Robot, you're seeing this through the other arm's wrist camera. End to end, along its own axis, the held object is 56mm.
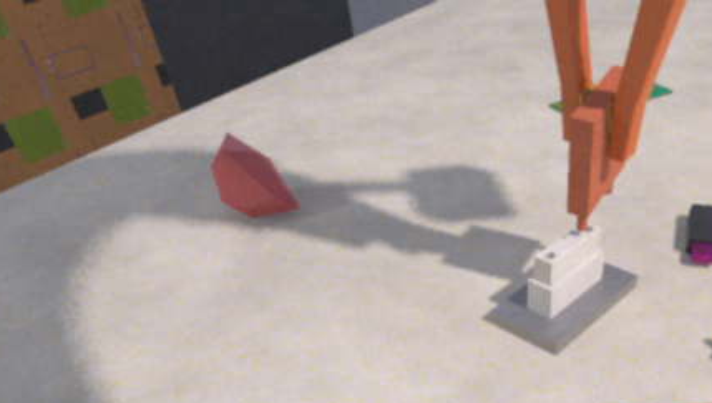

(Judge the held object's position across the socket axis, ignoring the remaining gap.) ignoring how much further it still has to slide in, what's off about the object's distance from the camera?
it's too far
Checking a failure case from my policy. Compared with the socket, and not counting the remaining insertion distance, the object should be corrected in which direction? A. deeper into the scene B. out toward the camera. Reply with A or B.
B
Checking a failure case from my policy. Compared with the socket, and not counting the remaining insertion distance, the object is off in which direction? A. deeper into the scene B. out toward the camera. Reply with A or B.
A
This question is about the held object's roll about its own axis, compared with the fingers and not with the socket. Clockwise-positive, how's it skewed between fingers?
-11°
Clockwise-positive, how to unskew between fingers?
+11°
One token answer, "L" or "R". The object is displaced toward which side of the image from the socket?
R
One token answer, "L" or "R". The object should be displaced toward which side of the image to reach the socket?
L
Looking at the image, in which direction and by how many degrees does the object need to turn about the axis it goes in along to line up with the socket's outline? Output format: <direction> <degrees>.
clockwise 11
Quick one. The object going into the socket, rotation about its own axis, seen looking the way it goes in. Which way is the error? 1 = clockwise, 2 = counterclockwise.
2
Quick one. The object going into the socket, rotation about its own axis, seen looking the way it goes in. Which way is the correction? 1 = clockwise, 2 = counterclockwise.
1
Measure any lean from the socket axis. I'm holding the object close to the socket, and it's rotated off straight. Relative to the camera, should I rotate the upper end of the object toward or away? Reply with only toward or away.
away
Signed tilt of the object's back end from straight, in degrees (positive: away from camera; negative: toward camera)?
-10°
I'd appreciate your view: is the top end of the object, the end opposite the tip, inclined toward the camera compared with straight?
Yes
